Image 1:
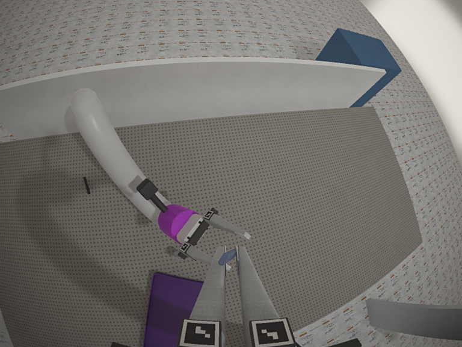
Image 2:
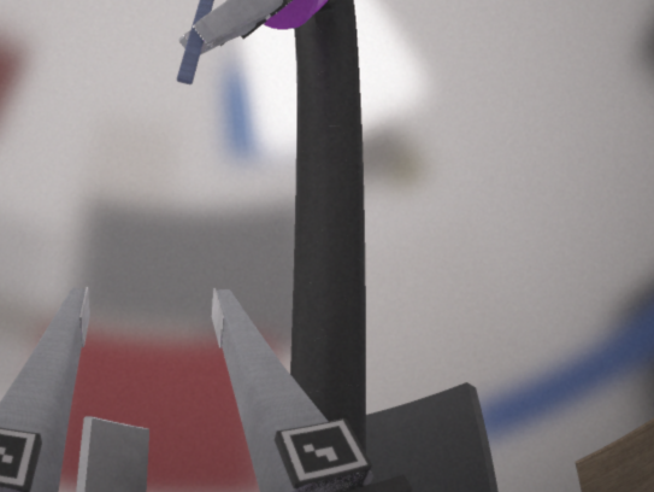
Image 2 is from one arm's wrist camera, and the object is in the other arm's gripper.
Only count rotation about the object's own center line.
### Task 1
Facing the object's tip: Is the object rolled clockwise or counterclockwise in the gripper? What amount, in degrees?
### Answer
31 degrees counterclockwise

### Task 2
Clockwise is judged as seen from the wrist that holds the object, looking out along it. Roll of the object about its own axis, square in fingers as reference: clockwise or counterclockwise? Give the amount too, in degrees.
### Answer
31 degrees clockwise
